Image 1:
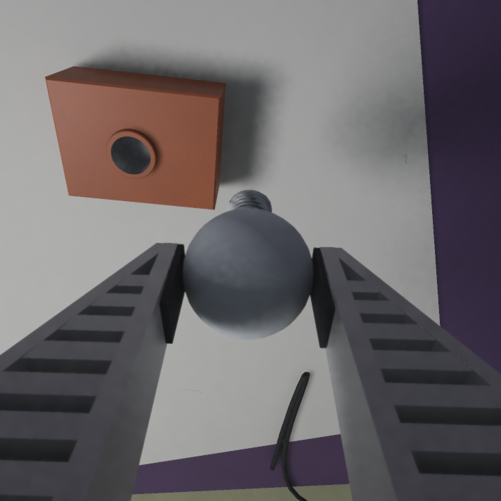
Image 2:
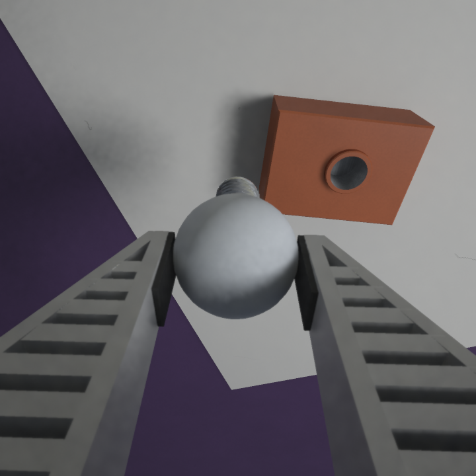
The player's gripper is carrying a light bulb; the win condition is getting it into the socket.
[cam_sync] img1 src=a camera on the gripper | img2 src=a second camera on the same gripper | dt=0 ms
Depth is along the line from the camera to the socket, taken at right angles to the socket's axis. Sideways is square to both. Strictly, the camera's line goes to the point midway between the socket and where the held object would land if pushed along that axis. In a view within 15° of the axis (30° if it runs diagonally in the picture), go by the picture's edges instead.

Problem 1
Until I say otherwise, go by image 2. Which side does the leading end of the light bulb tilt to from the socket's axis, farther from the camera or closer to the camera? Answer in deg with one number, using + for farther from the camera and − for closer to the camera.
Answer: 0
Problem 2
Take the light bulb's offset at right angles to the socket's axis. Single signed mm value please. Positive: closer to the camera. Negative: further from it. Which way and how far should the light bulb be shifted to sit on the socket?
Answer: -21.4
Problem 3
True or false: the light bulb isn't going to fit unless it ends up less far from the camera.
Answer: False
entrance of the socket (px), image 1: [130, 156]
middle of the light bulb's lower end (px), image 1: [249, 208]
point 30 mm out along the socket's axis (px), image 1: [102, 191]
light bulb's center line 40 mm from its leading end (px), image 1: [247, 296]
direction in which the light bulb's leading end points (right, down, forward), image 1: [0.02, -0.57, 0.82]
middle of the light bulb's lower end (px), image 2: [237, 195]
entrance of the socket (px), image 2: [348, 173]
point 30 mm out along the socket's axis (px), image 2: [371, 211]
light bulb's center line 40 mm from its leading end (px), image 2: [235, 277]
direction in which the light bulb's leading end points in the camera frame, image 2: [0.02, -0.57, 0.82]
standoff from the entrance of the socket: 29.9 mm
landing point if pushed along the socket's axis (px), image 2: [238, 159]
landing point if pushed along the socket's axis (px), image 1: [250, 171]
